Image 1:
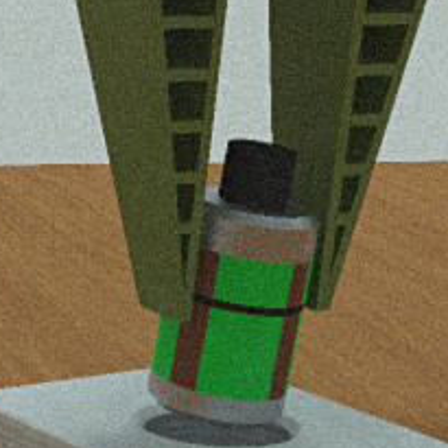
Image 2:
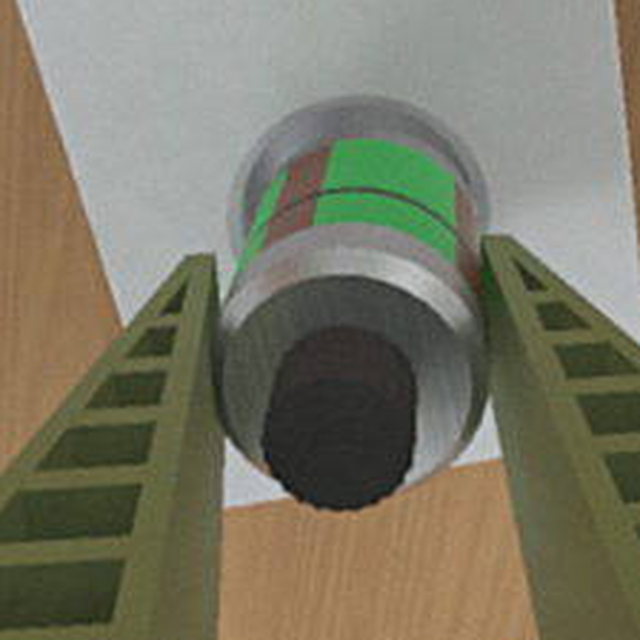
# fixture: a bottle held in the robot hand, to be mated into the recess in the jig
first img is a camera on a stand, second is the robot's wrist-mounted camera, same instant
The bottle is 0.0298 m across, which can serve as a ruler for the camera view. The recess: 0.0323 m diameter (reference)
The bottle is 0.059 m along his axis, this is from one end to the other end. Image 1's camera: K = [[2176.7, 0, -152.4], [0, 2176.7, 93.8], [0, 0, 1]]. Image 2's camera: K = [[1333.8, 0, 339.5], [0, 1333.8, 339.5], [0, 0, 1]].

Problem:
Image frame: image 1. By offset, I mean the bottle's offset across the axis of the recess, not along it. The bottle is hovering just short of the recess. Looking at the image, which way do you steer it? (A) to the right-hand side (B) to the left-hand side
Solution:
A

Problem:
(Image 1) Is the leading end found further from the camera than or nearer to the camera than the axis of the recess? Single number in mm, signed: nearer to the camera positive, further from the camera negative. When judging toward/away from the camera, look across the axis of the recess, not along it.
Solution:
0.7

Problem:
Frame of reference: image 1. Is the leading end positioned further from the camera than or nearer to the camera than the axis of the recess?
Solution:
nearer

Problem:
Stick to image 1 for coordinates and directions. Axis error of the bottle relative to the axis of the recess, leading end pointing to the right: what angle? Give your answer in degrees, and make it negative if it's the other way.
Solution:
-8

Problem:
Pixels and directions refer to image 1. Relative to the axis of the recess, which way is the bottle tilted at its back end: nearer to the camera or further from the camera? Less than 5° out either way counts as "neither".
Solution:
neither
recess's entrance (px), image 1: (217, 422)
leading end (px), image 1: (213, 407)
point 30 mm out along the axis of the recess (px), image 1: (223, 289)
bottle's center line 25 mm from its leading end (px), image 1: (233, 298)
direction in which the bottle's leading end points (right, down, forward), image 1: [-0.15, 0.97, 0.18]
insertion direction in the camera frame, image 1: [-0.02, 0.99, 0.14]
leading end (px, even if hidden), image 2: (368, 231)
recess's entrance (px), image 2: (358, 221)
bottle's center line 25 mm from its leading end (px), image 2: (358, 304)
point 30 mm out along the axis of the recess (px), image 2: (370, 328)
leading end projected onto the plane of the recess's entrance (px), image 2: (367, 220)
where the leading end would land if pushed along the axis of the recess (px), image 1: (212, 423)

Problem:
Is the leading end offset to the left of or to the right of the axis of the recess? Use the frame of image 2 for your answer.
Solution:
right

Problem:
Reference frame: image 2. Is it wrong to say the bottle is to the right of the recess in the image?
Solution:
No
